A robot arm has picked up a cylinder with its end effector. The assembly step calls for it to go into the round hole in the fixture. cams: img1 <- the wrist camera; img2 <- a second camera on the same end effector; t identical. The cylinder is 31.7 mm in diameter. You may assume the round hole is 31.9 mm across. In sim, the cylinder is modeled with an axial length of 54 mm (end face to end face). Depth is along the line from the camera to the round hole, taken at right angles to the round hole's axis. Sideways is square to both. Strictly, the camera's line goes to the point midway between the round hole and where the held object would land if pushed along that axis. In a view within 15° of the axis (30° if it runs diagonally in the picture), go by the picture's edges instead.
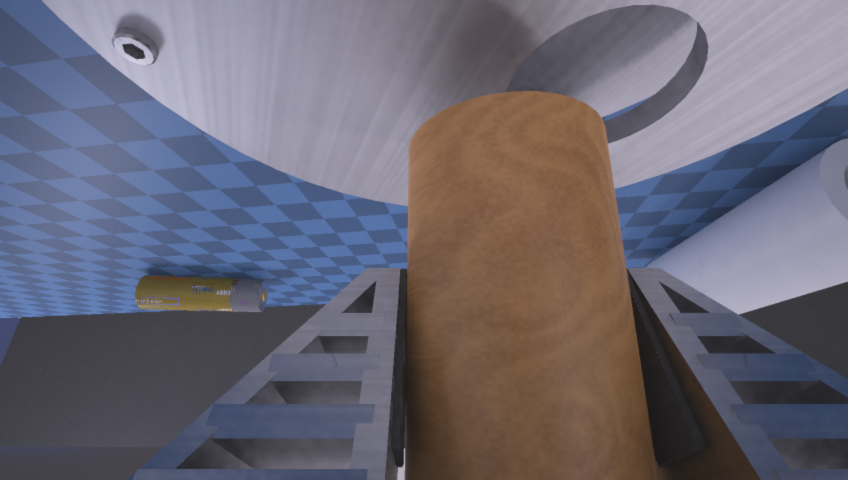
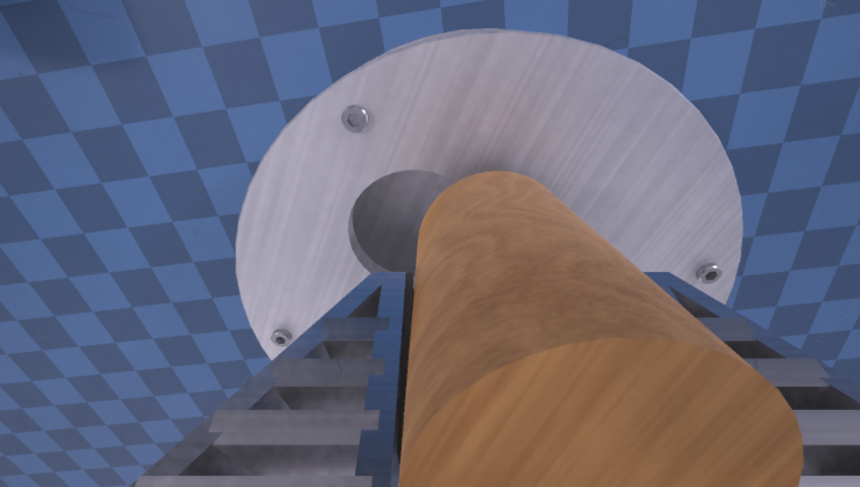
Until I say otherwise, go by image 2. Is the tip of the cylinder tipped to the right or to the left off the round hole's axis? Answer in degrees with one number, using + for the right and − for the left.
-1

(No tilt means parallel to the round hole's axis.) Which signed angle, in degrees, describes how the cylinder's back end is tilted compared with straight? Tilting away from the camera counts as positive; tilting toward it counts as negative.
-8°

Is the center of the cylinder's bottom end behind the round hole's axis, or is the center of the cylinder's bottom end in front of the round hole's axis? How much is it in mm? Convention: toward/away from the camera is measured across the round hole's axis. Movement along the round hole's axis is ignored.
In front, 1.0 mm

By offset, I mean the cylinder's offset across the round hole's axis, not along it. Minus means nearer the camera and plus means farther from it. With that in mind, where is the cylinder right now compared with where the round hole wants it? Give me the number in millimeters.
-1.0 mm

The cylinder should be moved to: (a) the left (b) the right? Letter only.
a

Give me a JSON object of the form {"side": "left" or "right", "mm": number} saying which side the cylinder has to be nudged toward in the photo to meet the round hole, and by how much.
{"side": "left", "mm": 16.9}

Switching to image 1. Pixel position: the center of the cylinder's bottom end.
x=502, y=151

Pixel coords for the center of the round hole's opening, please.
x=597, y=93

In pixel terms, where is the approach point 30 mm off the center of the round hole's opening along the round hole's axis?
x=637, y=255

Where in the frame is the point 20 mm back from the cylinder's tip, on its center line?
x=509, y=268

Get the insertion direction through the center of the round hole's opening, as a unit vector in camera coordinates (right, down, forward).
[-0.01, -0.92, 0.40]

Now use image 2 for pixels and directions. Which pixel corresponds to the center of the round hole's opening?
x=415, y=234

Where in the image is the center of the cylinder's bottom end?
x=493, y=245

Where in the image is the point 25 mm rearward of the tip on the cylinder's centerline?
x=518, y=308

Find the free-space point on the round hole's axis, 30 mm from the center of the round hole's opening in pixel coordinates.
x=408, y=318

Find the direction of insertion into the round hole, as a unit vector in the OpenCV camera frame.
[0.01, -0.49, 0.87]

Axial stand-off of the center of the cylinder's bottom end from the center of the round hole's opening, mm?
10.1 mm

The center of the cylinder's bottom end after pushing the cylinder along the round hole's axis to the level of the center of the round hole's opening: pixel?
x=487, y=224

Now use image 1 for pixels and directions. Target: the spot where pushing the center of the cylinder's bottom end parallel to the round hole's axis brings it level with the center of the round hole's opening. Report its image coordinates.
x=497, y=105

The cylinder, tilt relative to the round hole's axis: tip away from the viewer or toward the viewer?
Toward

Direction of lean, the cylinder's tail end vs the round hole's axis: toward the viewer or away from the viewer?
Away
